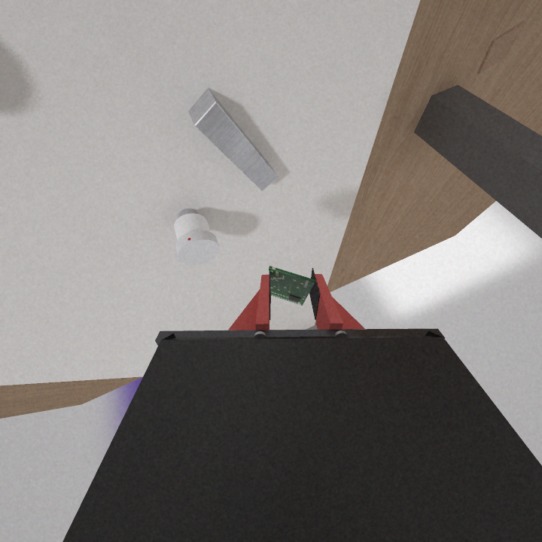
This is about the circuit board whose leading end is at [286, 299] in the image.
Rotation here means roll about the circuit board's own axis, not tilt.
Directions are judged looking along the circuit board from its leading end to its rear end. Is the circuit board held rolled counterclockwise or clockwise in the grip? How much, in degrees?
19° counterclockwise
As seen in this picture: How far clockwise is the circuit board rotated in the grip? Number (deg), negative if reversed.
+19
